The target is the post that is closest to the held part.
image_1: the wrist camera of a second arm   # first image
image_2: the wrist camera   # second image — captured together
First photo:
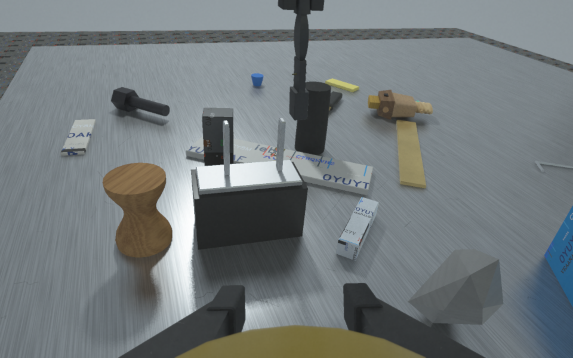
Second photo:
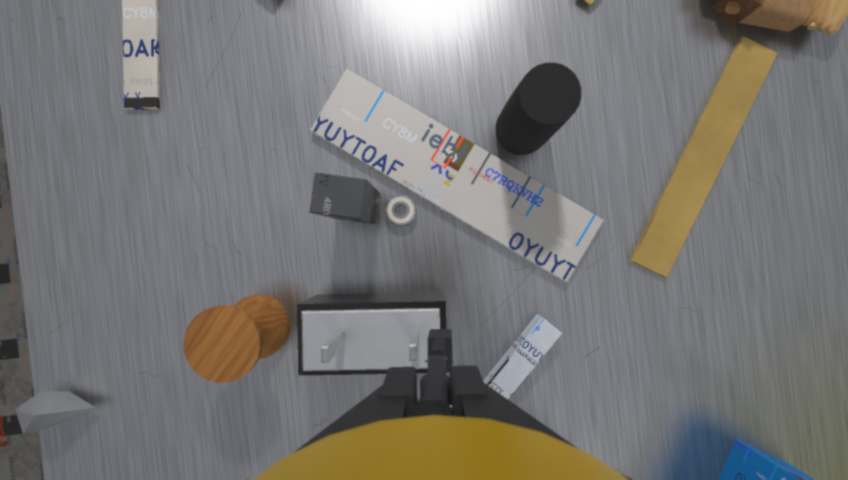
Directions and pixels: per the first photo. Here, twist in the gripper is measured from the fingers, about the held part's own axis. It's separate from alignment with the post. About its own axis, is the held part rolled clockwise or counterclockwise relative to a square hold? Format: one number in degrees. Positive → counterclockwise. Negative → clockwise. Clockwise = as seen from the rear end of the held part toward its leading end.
0

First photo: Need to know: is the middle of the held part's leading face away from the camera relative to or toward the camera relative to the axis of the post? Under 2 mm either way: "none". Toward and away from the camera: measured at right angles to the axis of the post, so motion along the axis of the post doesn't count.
Away

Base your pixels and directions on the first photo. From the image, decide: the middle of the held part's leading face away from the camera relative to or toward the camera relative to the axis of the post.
Away

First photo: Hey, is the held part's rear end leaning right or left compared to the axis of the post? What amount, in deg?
Left, 3°

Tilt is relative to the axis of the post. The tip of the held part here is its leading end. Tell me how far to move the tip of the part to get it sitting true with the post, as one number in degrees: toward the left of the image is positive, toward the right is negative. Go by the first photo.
3°

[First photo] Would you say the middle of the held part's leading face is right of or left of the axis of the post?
Right

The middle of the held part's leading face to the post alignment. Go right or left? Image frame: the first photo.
Left
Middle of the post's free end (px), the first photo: (282, 119)
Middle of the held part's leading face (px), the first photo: (298, 116)
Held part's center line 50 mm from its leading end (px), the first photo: (300, 46)
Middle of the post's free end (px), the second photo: (412, 353)
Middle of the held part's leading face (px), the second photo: (441, 344)
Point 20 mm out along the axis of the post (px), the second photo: (410, 364)
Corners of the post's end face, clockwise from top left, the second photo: (409, 345), (415, 345), (416, 360), (409, 360)
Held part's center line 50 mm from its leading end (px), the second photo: (437, 374)
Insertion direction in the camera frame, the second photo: [0.01, 0.00, 1.00]
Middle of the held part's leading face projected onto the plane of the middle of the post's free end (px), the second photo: (441, 344)
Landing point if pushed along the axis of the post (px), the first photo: (298, 116)

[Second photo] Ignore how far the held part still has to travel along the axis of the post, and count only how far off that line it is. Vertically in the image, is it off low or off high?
High

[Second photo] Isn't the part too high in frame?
Yes
